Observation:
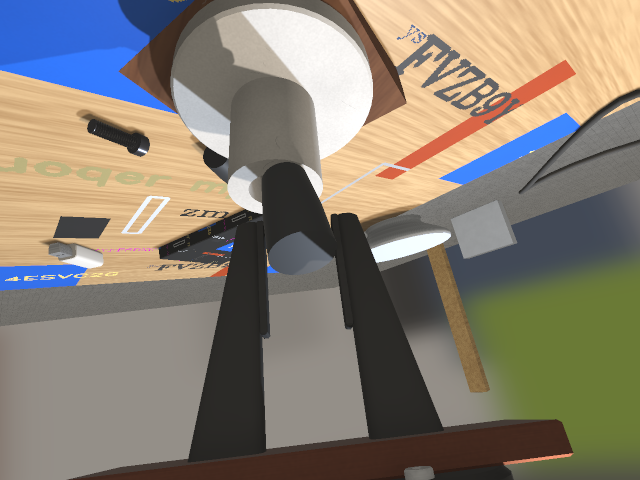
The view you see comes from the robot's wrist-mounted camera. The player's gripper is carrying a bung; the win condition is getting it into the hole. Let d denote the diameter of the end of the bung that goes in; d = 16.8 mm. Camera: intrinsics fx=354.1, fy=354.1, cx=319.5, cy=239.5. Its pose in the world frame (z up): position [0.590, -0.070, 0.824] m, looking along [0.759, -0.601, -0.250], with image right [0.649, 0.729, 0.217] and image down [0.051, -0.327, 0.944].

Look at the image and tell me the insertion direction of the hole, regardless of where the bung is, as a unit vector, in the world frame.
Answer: [0.25, -0.04, -0.97]
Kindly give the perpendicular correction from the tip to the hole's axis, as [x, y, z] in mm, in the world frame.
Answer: [2.8, -7.4, 1.1]
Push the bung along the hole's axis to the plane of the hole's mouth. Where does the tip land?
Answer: (284, 175)
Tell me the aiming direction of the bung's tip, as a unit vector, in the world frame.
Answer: [0.28, -0.29, -0.91]
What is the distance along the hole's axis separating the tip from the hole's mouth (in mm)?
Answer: 2 mm
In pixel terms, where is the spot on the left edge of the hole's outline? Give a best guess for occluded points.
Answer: (248, 191)
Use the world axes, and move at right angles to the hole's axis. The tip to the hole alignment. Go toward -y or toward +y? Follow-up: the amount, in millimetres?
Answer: -y, 7 mm
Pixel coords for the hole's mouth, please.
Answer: (276, 190)
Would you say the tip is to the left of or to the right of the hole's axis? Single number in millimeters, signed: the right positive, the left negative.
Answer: 3
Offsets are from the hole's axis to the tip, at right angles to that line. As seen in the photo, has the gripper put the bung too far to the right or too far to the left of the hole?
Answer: It has put it too far to the right.
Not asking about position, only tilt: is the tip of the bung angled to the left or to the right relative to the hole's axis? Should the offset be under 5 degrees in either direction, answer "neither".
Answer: left
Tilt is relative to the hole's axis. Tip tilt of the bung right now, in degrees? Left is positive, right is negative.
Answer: +8°
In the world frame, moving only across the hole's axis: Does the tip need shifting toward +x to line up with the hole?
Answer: yes
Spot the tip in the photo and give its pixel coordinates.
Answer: (284, 180)
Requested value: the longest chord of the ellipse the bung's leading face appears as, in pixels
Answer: 46 px
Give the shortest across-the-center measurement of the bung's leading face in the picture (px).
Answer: 35 px
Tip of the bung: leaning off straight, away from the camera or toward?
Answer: Away
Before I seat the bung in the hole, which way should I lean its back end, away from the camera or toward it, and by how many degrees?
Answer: Away from the camera, by 13 degrees.
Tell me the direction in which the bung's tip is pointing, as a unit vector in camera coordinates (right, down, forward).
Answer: [-0.23, -0.75, 0.62]
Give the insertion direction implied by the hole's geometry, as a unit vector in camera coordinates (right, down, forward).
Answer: [-0.08, -0.89, 0.45]
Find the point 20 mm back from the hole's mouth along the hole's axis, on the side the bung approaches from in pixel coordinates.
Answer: (277, 246)
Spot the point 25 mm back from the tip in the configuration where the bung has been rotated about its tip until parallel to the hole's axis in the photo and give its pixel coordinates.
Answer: (288, 256)
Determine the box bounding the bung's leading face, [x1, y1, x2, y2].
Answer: [261, 162, 307, 197]
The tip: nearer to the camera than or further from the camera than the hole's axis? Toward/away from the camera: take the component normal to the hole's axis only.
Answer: nearer
